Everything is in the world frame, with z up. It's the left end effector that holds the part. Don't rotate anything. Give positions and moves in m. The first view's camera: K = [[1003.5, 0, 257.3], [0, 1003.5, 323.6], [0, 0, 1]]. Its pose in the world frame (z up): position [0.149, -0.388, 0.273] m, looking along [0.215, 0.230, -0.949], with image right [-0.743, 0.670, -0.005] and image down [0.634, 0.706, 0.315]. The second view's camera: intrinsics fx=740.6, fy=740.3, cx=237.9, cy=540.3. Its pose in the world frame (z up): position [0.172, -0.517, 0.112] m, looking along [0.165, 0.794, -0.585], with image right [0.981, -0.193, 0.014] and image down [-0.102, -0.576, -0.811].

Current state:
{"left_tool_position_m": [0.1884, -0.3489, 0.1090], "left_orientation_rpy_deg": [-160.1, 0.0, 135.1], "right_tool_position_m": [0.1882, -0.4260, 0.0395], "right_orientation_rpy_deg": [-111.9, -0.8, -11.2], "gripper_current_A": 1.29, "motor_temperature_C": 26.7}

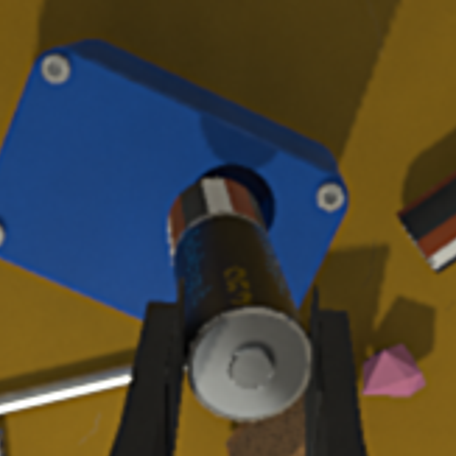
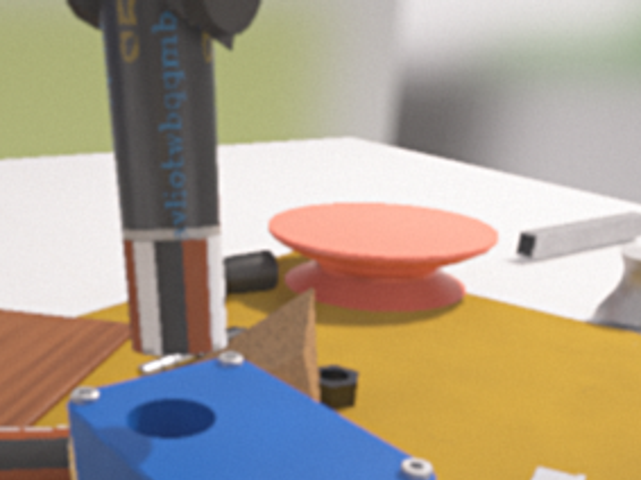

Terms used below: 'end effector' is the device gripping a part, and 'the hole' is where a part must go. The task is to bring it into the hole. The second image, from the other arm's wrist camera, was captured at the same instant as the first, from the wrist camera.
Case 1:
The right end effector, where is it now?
[0.1882, -0.4260, 0.0395]
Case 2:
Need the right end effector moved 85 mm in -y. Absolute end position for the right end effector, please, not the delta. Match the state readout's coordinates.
[0.1882, -0.5110, 0.0395]
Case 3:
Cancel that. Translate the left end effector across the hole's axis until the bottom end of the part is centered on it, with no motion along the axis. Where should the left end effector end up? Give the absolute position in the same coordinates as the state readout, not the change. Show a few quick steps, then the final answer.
Now at [0.1884, -0.3489, 0.1090]
Move by [-0.0021, 0.0026, 0.0000]
x: 0.1884 - 0.0021 = 0.1863
y: -0.3489 + 0.0026 = -0.3463
z: 0.1090 + 0.0000 = 0.1090
=> [0.1863, -0.3463, 0.1090]
